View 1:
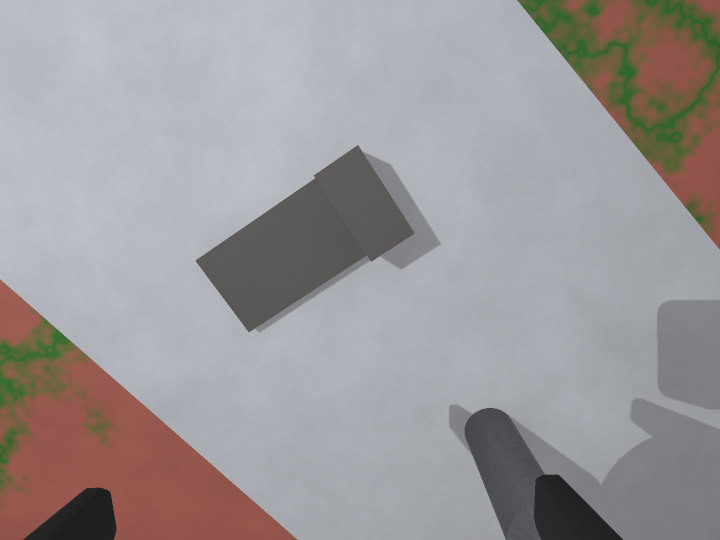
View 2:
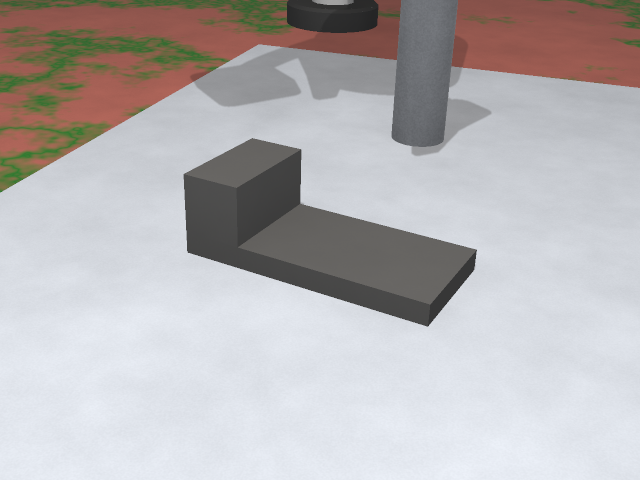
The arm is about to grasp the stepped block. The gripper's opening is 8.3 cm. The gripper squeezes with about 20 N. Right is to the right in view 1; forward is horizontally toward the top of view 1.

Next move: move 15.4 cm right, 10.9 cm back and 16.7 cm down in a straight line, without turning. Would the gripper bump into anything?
Yes.
